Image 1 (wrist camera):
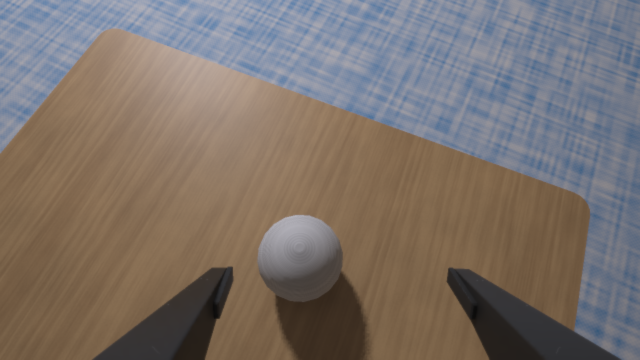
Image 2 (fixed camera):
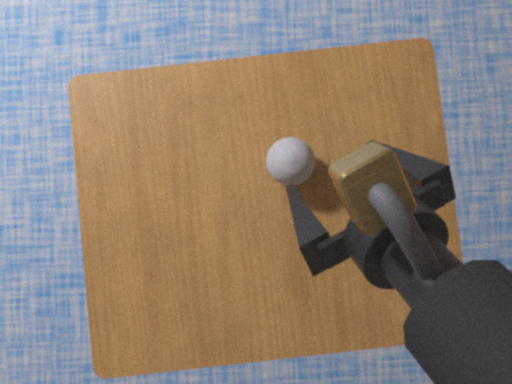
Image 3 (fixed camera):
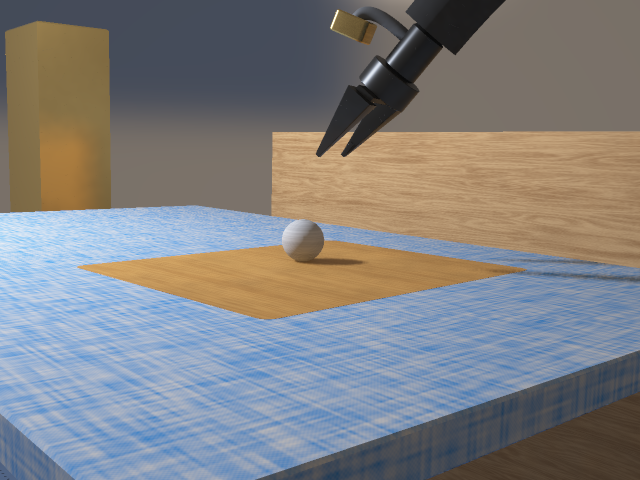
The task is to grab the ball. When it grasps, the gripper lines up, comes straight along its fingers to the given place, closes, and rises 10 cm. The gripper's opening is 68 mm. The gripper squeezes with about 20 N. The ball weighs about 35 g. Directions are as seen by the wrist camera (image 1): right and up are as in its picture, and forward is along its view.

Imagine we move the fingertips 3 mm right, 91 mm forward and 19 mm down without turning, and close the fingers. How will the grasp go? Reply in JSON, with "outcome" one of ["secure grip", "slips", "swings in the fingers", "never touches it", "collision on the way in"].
{"outcome": "collision on the way in"}
